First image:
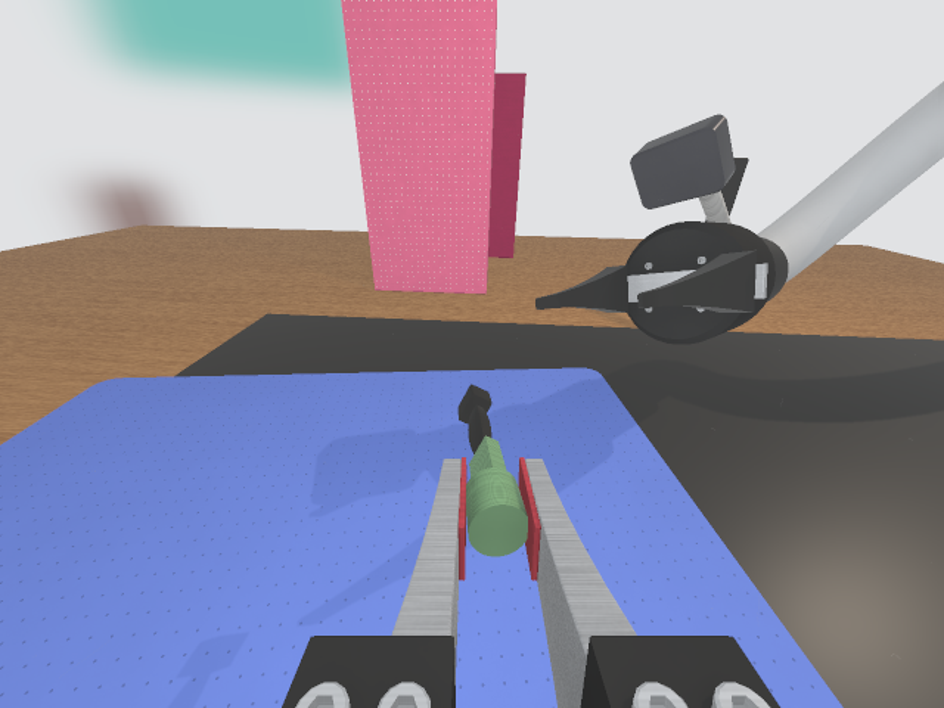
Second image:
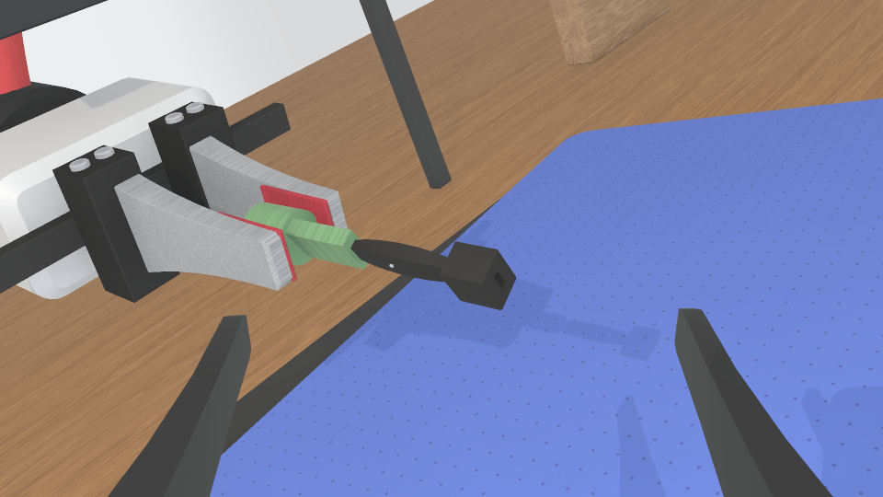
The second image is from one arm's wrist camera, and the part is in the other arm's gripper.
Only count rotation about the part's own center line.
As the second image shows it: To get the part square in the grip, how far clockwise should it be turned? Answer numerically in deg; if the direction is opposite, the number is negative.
28
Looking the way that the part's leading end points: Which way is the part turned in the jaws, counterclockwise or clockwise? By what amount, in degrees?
28 degrees clockwise
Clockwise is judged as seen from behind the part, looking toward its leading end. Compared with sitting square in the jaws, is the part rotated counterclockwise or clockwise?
Clockwise
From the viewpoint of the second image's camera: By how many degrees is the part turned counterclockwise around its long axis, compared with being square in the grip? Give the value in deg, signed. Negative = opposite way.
28
